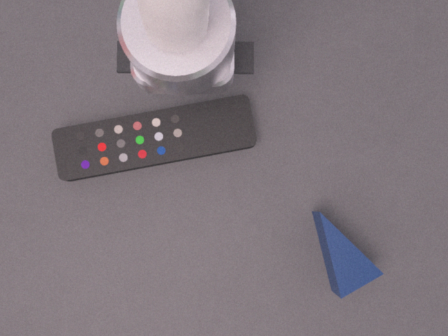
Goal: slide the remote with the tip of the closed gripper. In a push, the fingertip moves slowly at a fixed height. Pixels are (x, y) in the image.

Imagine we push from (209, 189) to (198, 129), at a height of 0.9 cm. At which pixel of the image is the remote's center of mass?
(155, 138)

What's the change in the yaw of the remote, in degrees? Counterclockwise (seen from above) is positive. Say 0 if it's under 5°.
18
